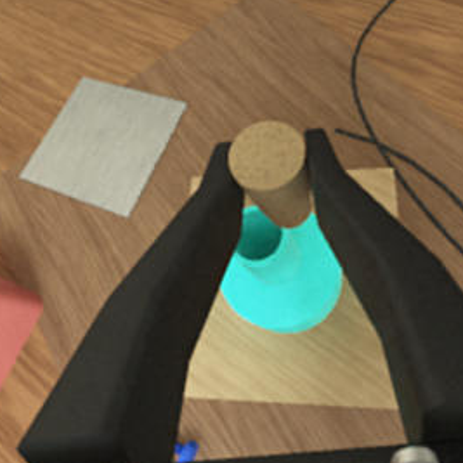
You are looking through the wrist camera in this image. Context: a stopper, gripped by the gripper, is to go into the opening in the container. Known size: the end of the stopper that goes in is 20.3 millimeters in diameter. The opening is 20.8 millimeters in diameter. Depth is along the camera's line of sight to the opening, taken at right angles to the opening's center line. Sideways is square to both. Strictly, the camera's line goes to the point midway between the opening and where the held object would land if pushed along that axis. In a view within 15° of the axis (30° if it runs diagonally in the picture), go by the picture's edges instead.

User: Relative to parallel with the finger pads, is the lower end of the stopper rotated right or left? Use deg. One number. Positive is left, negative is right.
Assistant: -3
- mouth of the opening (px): (256, 234)
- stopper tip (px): (289, 207)
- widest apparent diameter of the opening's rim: 53 px
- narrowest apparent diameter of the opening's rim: 49 px
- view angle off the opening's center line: 20°
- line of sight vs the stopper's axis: 22°
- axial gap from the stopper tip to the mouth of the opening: 15.6 mm
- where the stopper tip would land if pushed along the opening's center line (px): (294, 220)
